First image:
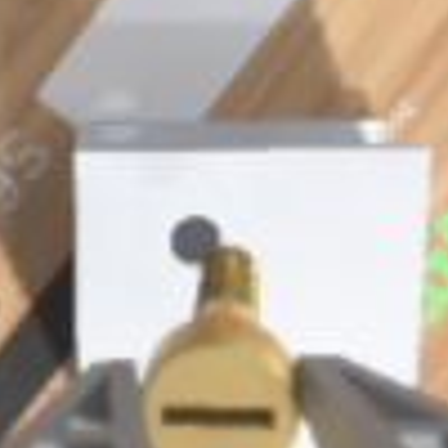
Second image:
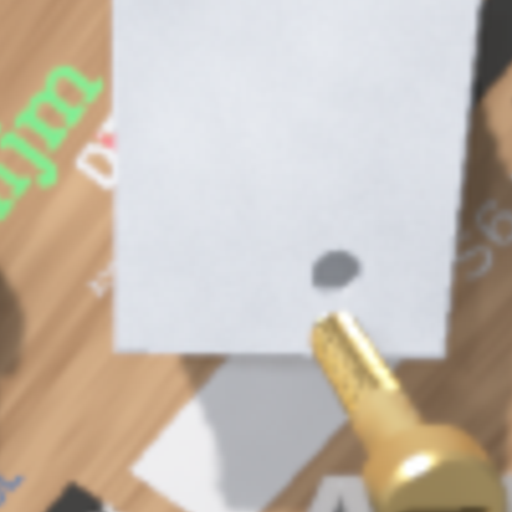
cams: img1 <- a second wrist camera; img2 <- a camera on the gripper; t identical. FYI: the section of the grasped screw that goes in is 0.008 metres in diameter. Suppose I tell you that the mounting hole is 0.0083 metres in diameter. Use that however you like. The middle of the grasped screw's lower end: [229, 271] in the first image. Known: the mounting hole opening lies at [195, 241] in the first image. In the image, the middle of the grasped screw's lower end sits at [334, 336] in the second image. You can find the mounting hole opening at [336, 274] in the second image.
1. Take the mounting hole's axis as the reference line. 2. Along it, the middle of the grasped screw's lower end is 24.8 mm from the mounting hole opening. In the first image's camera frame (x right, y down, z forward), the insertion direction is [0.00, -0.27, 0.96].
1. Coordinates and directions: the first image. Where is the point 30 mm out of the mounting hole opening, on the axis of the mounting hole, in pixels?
[215, 289]

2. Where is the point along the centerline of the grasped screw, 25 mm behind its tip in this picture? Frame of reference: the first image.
[225, 323]

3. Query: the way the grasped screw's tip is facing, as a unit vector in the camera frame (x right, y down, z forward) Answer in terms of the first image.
[0.13, -0.27, 0.95]

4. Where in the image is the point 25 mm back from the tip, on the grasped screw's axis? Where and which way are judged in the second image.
[376, 405]

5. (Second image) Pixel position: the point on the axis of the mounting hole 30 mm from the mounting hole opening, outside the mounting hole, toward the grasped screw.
[355, 342]

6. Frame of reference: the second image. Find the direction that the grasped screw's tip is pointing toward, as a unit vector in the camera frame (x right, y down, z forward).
[-0.13, -0.44, 0.89]

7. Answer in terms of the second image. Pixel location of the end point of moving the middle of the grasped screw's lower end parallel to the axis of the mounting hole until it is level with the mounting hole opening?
[321, 280]

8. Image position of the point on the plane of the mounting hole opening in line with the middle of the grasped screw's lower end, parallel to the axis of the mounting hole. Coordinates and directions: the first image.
[211, 234]

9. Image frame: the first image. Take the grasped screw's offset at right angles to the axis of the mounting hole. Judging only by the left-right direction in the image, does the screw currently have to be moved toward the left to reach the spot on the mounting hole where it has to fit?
Yes

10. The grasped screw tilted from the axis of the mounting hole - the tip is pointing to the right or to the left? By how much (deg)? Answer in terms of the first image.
7° right

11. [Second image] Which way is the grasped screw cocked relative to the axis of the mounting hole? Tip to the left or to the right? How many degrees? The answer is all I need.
7° left

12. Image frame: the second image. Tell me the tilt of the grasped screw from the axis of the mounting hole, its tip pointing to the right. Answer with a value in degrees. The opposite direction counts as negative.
-7
